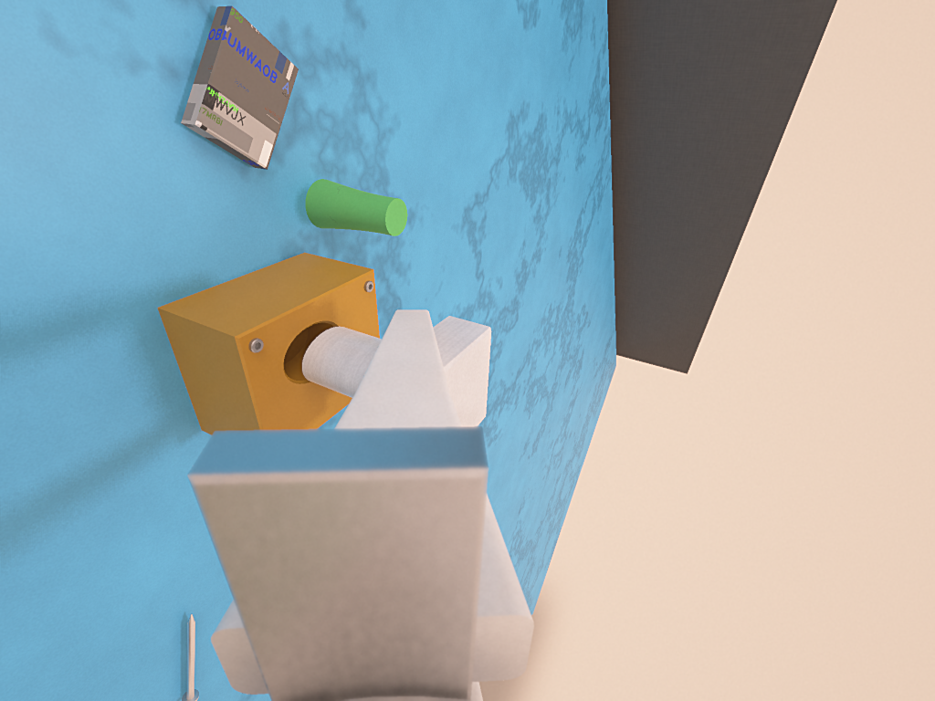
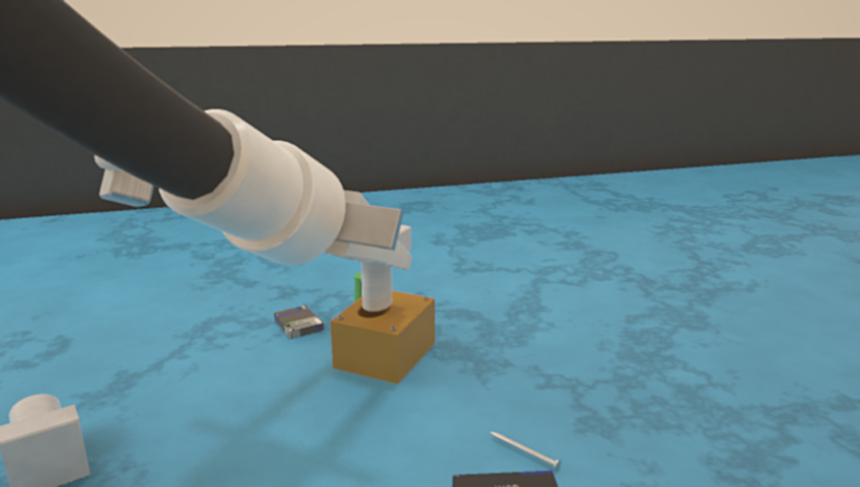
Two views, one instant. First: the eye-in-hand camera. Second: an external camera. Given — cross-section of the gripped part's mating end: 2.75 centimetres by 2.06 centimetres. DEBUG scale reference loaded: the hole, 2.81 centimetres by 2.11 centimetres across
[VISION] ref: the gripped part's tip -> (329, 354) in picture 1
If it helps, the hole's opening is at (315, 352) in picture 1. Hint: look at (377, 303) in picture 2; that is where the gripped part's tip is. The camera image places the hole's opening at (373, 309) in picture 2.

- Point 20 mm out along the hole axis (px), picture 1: (356, 366)
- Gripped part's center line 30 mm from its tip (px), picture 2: (376, 266)
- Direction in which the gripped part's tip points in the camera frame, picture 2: [0.00, 0.94, 0.34]
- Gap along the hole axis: 3.6 mm
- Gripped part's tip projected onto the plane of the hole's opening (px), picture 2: (377, 308)
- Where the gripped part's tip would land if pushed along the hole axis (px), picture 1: (322, 351)

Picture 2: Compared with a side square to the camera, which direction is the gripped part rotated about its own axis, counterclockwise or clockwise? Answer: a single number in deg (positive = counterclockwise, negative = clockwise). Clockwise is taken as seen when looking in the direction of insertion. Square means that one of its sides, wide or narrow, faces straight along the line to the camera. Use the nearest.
-29.8

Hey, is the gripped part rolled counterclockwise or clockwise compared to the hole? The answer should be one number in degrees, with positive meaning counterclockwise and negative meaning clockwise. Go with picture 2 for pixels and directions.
-1.3

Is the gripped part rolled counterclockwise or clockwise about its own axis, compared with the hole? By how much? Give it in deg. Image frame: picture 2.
Clockwise, 1.3 degrees

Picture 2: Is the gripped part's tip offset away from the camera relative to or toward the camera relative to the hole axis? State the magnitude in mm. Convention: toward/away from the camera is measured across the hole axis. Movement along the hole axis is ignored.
Away, 2.3 mm

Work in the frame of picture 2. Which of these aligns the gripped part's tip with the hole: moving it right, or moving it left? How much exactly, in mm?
Left, 3.1 mm

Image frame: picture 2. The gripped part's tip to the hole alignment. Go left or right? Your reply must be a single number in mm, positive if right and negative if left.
-3.1

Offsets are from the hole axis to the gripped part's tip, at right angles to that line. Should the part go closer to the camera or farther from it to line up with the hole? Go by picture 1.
Closer
